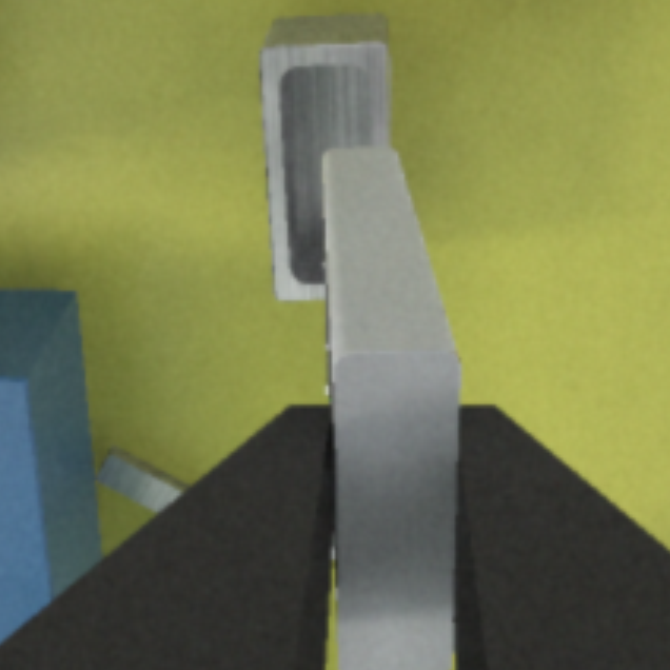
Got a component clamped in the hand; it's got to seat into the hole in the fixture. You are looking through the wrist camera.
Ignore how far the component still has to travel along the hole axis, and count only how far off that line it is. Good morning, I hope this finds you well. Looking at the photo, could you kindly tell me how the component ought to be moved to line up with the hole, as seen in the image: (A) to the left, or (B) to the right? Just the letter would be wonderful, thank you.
A
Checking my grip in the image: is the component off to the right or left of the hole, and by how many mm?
Right, 6 mm
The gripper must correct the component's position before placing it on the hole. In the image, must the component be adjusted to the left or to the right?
To the left
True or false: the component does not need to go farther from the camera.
True
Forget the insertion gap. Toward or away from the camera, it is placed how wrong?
Too far away from the camera
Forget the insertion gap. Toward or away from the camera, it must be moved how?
Toward the camera
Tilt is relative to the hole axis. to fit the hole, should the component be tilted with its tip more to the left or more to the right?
right
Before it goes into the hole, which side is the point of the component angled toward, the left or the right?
It's angled toward the left.
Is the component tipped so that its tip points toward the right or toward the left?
Its tip points toward the left.
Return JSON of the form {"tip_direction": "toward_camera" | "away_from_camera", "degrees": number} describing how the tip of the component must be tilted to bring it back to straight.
{"tip_direction": "toward_camera", "degrees": 4}
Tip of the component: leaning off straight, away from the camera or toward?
Away
